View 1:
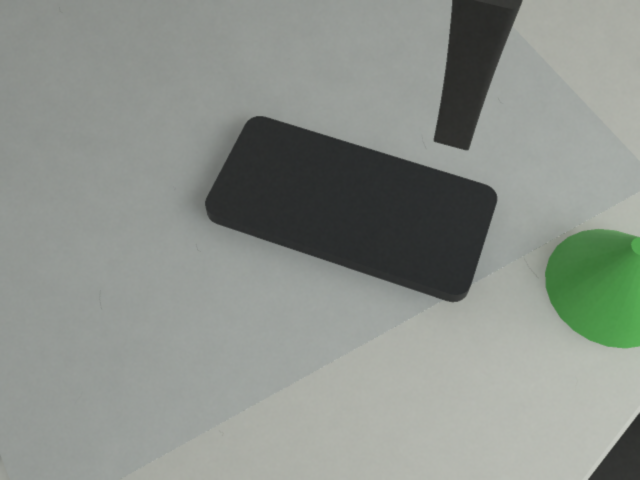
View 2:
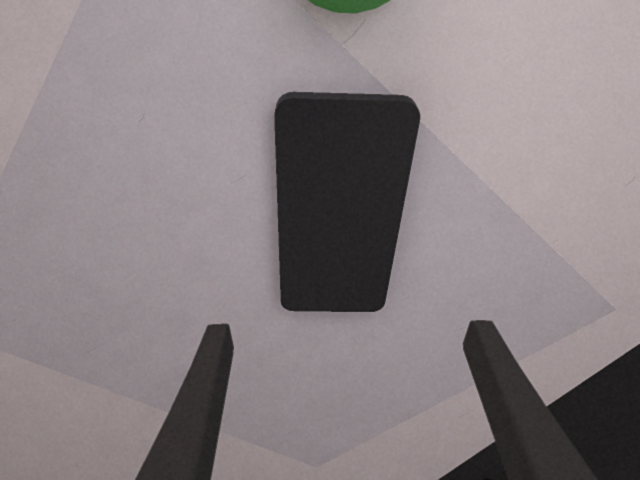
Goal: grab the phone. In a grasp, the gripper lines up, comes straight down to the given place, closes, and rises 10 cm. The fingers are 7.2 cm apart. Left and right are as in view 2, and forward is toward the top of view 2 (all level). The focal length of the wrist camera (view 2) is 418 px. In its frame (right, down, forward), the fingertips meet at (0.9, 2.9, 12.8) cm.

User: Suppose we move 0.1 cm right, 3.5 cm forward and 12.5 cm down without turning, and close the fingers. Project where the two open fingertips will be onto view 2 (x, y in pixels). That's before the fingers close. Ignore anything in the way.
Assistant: (262, 84) and (409, 83)

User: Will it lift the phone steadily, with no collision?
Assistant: No
